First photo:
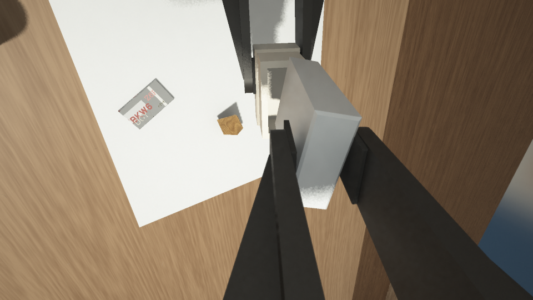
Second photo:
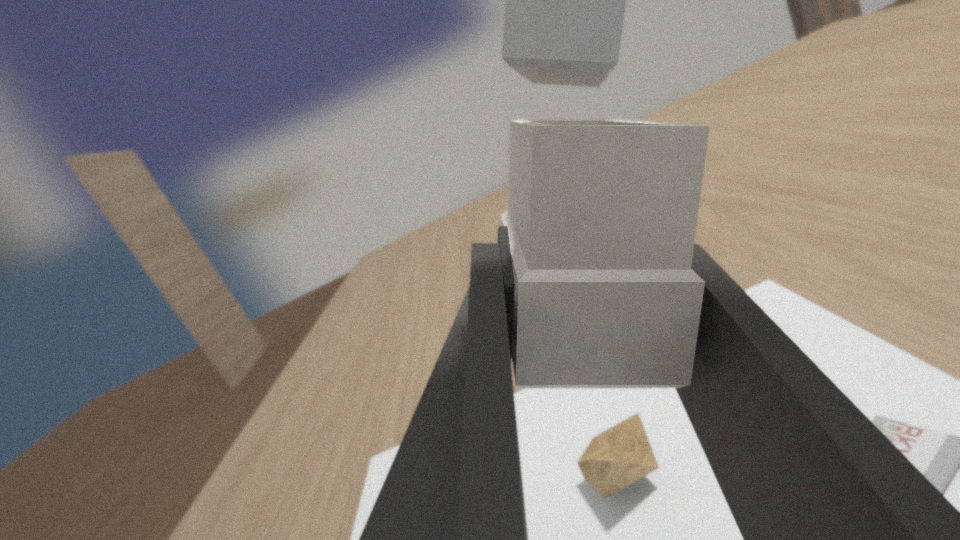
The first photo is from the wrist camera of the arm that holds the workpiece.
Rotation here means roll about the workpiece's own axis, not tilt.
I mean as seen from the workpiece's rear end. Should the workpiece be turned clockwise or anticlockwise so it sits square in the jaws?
Anticlockwise
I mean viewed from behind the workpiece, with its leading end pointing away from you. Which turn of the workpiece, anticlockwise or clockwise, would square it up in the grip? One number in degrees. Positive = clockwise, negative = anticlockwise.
-11
